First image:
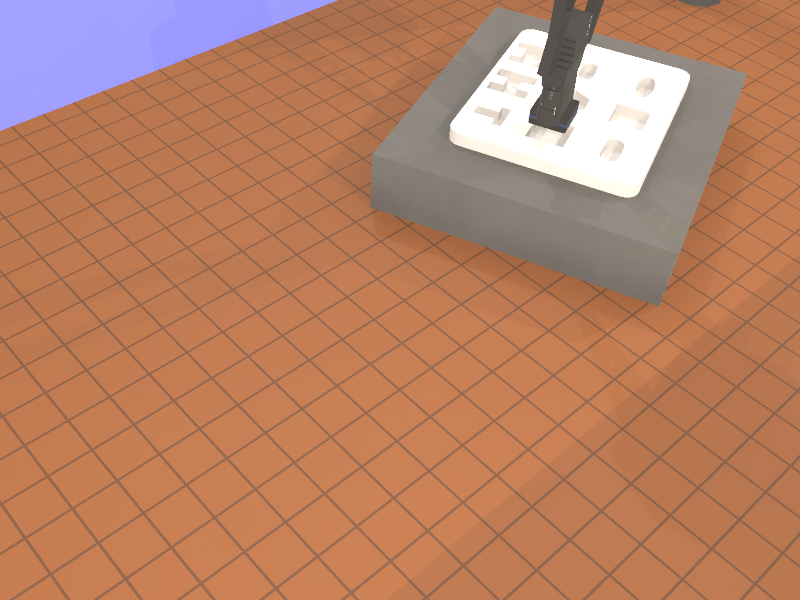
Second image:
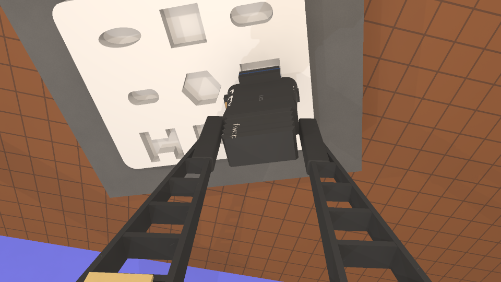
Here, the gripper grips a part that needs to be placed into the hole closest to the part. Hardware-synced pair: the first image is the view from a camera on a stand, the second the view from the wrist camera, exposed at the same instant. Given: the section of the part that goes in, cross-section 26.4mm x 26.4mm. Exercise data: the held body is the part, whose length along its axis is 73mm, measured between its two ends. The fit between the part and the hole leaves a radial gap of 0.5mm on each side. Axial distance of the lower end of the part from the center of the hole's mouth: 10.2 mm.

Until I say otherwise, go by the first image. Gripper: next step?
It's lined up and straight, so push it straight in.

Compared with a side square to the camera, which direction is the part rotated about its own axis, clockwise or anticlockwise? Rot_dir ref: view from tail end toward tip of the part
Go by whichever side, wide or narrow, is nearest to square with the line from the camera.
Clockwise

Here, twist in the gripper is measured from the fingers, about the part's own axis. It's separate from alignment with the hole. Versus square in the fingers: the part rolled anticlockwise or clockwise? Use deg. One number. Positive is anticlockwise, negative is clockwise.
10
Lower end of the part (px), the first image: [552, 119]
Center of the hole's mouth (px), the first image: [550, 131]
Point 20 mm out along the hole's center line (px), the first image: [555, 106]
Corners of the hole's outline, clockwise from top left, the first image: [538, 116], [575, 127], [562, 147], [525, 136]
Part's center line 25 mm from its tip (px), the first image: [558, 87]
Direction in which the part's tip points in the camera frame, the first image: [-0.05, 0.70, 0.71]
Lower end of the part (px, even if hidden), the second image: [262, 86]
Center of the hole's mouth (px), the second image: [262, 79]
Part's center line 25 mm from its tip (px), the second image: [261, 103]
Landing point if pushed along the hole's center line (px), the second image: [262, 79]
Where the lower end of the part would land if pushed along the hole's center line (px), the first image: [550, 131]

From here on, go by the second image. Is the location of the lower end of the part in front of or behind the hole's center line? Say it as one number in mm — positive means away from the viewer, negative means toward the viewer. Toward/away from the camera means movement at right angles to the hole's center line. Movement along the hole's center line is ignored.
0.2
